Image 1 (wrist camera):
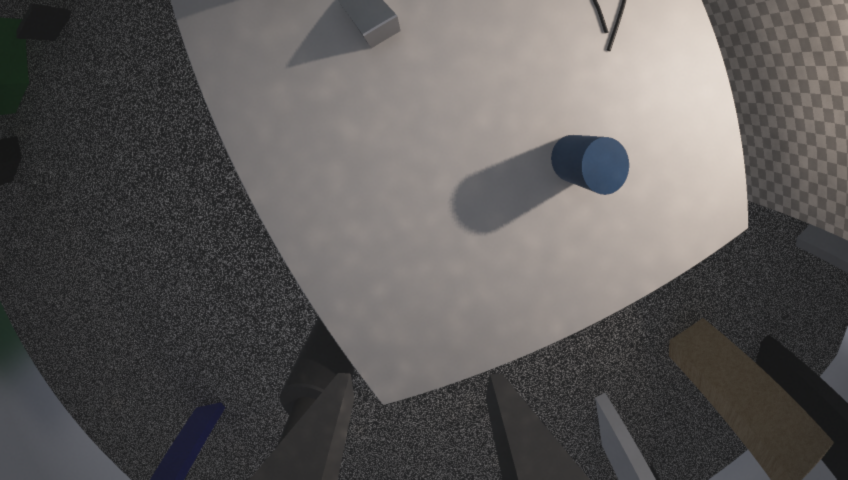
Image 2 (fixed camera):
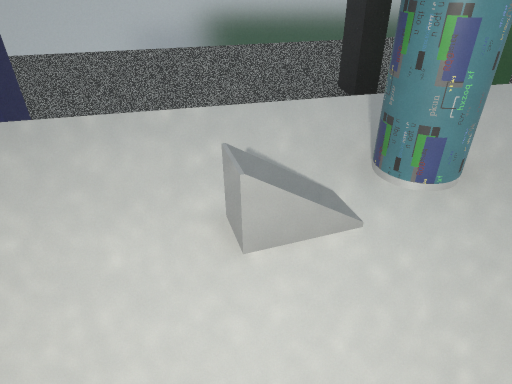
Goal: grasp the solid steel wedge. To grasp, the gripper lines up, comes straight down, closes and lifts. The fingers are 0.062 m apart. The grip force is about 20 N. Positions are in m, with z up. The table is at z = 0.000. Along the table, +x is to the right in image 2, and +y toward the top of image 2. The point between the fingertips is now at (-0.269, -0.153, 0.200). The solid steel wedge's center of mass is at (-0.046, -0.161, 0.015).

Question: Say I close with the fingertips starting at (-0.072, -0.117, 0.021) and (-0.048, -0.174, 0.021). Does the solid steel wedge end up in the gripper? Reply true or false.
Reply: false
